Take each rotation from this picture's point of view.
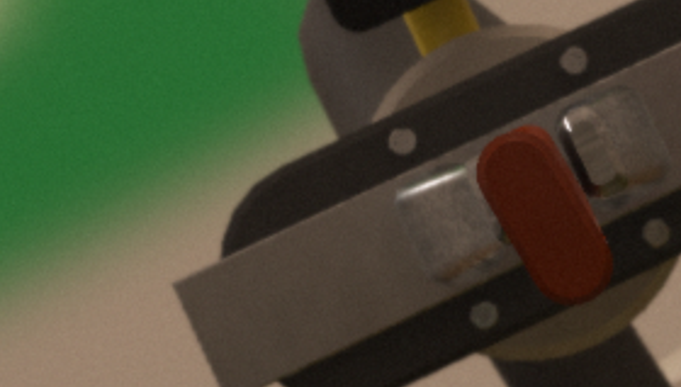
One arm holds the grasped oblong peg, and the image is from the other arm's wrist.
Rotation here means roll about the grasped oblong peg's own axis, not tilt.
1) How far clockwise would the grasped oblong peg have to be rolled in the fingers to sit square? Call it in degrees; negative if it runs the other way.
5
